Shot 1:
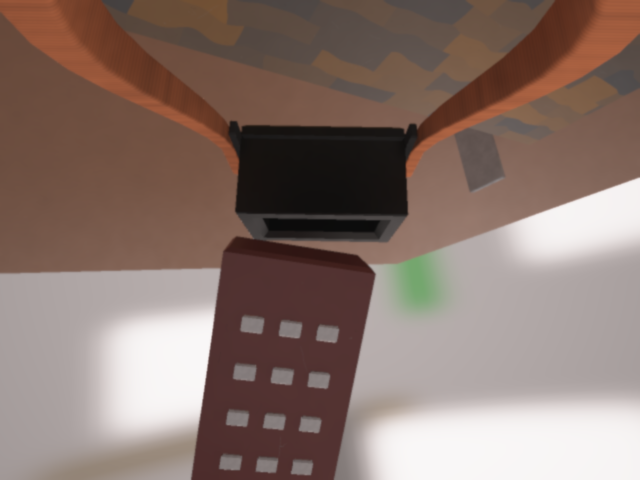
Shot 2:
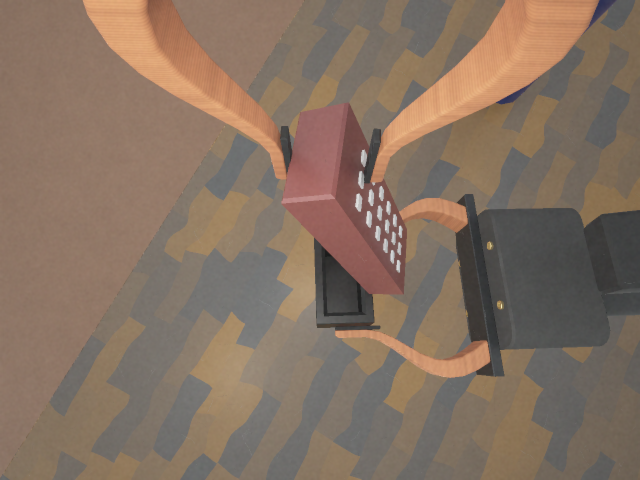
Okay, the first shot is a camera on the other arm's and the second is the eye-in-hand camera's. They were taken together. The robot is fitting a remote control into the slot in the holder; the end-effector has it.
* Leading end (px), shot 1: (300, 251)
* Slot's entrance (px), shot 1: (321, 229)
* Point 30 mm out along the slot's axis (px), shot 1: (319, 325)
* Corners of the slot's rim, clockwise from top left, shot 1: (259, 219), (383, 222), (374, 238), (268, 236)
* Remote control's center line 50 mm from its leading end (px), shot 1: (269, 429)
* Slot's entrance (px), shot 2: (343, 278)
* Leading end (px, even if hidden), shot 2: (389, 261)
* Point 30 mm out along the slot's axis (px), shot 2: (346, 265)
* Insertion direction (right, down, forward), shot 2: [0.01, 0.30, 0.95]
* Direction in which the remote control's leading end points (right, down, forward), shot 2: [0.39, 0.41, 0.82]
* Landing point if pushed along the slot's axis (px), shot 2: (385, 267)
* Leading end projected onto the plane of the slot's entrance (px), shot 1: (301, 204)

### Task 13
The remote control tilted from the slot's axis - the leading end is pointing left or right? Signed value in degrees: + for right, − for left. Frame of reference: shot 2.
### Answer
23

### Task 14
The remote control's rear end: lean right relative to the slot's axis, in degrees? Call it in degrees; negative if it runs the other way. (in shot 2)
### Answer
-23

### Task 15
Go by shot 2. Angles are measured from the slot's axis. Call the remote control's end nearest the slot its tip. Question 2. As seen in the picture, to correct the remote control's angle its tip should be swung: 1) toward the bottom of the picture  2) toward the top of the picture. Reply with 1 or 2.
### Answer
2

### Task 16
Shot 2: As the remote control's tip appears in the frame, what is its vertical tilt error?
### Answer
Tip tilted down

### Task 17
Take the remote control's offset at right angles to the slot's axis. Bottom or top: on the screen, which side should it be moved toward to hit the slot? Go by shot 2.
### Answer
bottom

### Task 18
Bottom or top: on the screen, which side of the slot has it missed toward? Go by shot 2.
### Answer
top

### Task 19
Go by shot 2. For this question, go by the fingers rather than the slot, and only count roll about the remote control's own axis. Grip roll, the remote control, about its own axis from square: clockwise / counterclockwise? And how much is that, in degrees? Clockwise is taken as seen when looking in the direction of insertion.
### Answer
Clockwise, 6°

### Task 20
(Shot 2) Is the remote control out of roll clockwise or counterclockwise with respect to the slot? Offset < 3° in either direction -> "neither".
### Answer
Clockwise

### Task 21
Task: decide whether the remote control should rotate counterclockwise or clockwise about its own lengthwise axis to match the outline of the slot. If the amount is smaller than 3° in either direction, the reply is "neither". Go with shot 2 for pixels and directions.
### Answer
Counterclockwise

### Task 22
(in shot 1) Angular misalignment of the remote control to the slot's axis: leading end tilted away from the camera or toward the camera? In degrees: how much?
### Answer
Toward, 23°

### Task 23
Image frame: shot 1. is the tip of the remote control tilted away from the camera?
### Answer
no
